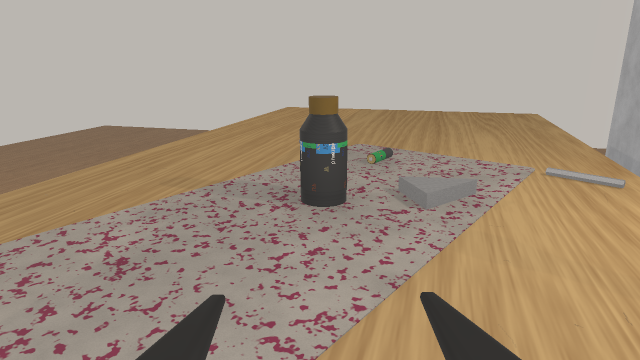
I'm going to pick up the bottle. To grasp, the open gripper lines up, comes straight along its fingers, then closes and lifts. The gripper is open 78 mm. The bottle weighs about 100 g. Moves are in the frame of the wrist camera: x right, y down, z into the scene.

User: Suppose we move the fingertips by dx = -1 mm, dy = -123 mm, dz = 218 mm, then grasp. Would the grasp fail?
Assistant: Yes

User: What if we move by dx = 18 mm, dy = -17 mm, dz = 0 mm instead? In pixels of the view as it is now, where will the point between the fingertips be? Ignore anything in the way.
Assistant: (368, 254)

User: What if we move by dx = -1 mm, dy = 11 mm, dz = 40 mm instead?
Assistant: (319, 298)

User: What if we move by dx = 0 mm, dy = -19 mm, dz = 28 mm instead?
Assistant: (322, 239)

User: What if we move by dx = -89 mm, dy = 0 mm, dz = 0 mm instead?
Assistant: (100, 297)

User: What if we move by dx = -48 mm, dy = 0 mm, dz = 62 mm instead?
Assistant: (233, 265)

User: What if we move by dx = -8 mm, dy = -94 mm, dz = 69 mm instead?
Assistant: (307, 95)

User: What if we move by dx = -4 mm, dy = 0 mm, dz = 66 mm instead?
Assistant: (315, 264)
